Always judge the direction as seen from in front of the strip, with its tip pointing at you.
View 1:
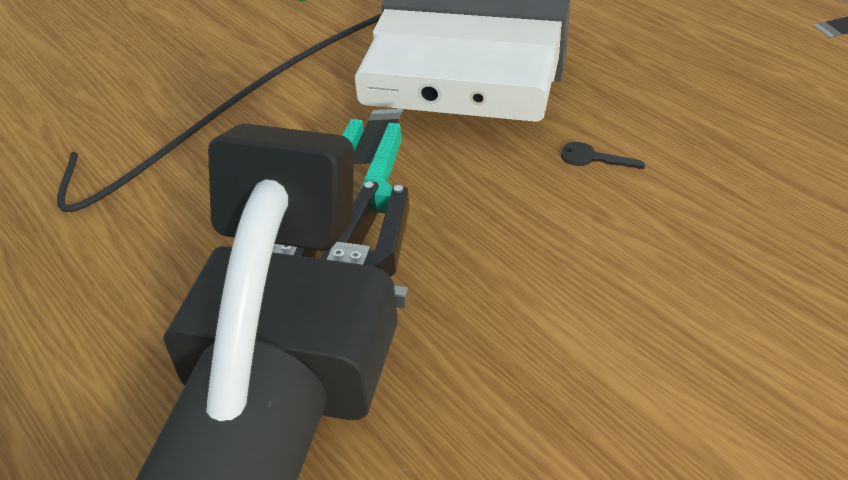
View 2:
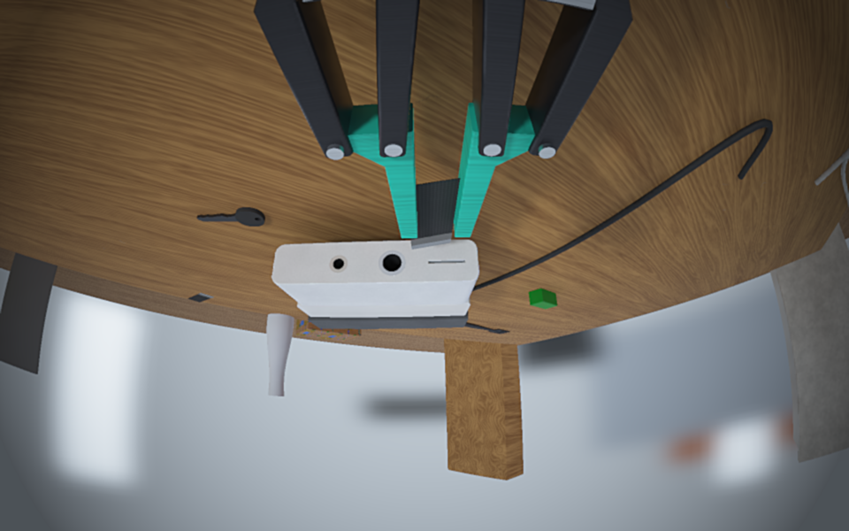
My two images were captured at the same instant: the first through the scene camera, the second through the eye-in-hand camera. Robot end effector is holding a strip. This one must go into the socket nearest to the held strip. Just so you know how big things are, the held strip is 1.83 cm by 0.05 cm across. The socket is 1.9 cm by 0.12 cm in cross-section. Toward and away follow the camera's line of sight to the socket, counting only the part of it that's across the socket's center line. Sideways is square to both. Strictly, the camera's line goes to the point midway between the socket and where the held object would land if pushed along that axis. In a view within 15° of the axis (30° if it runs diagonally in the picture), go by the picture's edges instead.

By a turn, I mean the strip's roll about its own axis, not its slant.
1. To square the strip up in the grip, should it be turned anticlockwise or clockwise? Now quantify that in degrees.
Anticlockwise, 9.9 degrees
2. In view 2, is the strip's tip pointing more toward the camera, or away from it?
Away
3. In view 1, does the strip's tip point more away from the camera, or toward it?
Away
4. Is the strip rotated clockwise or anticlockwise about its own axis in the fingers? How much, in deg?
Clockwise, 9.9 degrees
